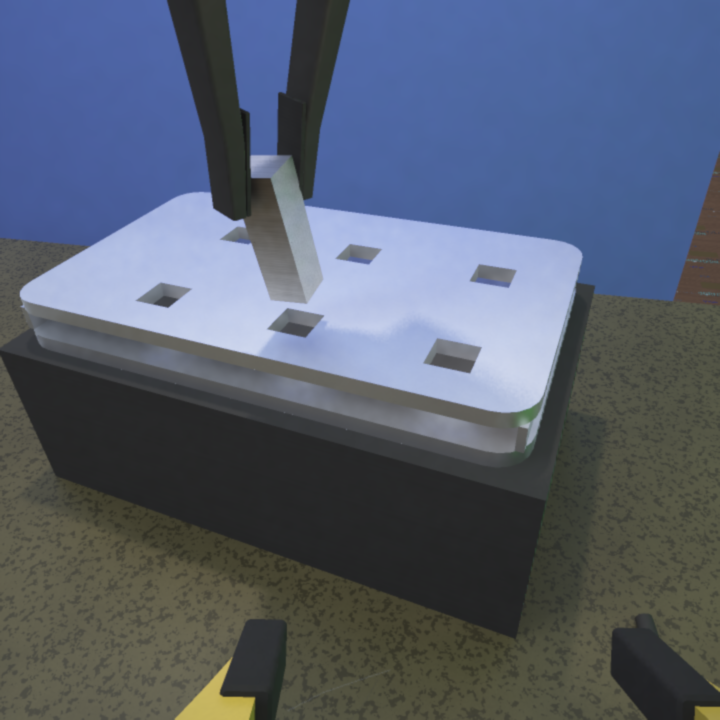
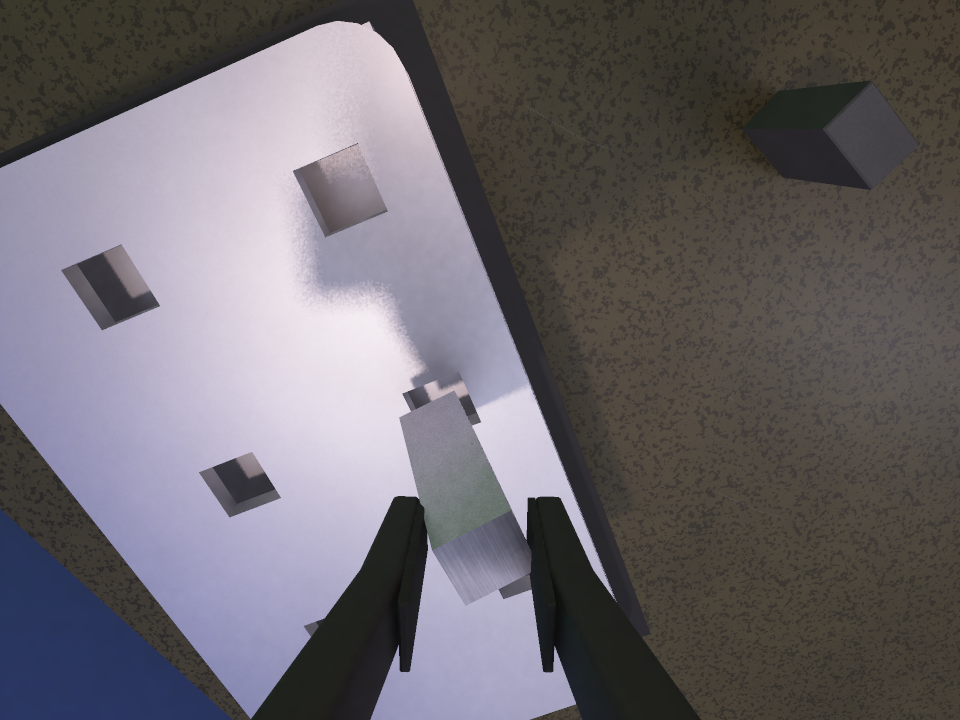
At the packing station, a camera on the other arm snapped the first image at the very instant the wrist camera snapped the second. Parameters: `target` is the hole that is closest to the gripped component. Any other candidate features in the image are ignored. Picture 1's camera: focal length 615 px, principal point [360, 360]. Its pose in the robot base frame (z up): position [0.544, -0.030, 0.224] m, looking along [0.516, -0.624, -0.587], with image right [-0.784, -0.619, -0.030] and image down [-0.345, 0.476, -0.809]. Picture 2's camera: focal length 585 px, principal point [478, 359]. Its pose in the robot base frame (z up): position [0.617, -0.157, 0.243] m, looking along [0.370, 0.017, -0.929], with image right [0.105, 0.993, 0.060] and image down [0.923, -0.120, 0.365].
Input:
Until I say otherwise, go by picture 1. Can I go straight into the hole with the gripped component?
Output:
No. Swing the gripped component's tail end 9 deg to the right and 5 deg away from the viewer, pivoting on its leading end. Move the gripped component 1.7 mm to the left and 1.0 mm away from the viewer. Then slide it straight in.
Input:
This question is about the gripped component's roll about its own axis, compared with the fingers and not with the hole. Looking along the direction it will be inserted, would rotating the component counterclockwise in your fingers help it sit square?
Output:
No
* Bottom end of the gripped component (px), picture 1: [297, 289]
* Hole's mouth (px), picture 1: [296, 322]
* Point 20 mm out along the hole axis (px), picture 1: [290, 274]
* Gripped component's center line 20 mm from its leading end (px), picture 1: [283, 241]
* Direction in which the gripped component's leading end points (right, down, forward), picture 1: [0.17, 0.73, 0.66]
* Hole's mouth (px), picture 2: [442, 408]
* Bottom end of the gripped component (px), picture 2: [439, 427]
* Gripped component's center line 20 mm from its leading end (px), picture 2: [455, 472]
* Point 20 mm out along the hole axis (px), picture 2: [442, 445]
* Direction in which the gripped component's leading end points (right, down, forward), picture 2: [-0.24, -0.38, 0.90]
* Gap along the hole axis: 14.3 mm
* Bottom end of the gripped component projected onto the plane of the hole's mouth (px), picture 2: [439, 402]
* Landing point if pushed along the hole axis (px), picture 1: [300, 323]
